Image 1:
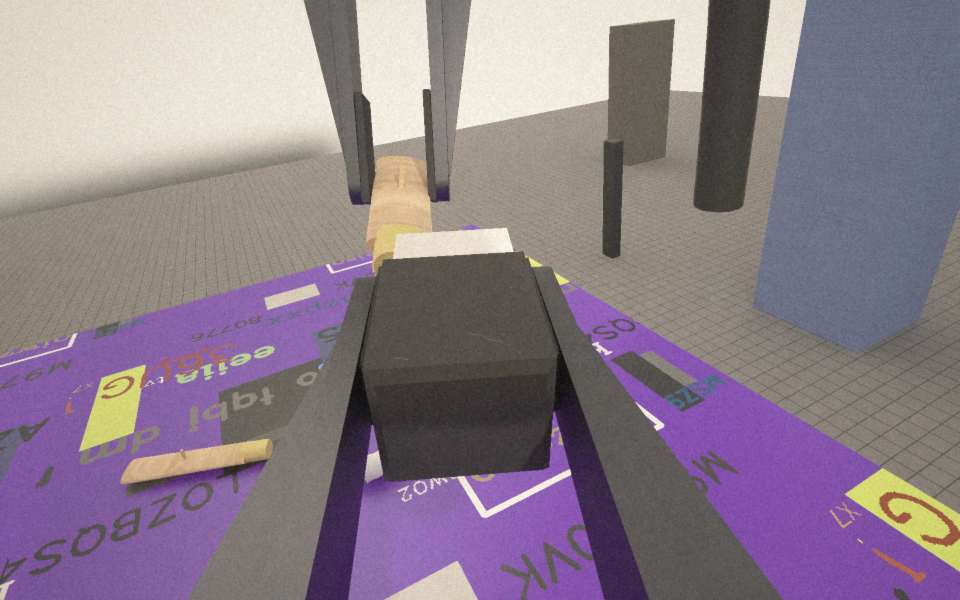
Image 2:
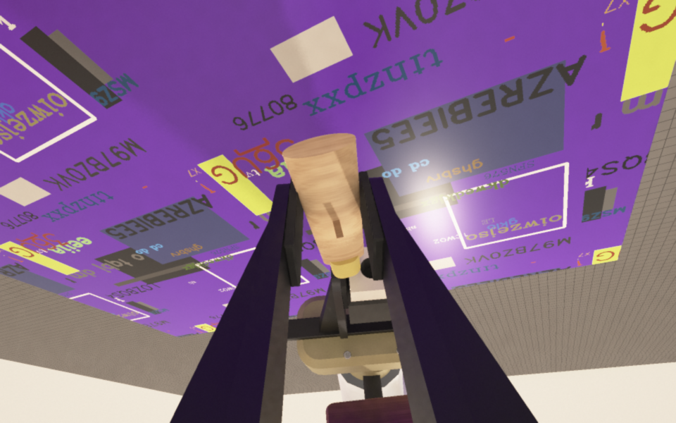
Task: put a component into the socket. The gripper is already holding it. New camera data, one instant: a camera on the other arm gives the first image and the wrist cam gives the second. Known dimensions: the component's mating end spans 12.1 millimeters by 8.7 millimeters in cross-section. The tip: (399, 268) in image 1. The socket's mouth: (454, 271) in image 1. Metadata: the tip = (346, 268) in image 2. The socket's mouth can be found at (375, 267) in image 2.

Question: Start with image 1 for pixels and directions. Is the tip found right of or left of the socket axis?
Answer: Left
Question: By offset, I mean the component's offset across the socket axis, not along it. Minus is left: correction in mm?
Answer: 12.4 mm
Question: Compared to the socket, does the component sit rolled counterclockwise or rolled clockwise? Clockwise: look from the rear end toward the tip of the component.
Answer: Counterclockwise
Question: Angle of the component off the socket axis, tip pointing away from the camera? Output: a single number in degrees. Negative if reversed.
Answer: -0.4
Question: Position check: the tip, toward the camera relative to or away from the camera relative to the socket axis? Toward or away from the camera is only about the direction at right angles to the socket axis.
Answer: Away
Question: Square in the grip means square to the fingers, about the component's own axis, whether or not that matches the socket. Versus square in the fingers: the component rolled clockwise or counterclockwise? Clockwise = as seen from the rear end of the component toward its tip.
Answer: Counterclockwise
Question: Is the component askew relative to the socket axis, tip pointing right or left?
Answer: Right
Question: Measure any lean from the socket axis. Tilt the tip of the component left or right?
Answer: Left
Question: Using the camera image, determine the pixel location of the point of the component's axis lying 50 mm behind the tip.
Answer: (401, 190)
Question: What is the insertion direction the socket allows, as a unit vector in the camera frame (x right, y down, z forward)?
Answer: [0.07, 0.54, -0.84]
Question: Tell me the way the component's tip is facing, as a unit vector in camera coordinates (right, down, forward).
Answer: [0.12, 0.54, -0.84]
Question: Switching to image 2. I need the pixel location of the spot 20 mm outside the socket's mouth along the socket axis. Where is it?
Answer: (377, 247)
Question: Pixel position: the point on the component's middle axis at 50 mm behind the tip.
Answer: (332, 204)
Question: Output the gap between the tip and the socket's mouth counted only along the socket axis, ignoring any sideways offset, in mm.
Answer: 2.7 mm
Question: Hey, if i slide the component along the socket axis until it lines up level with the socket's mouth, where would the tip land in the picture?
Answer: (346, 270)
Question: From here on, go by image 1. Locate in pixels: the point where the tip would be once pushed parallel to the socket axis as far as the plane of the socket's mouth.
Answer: (398, 274)
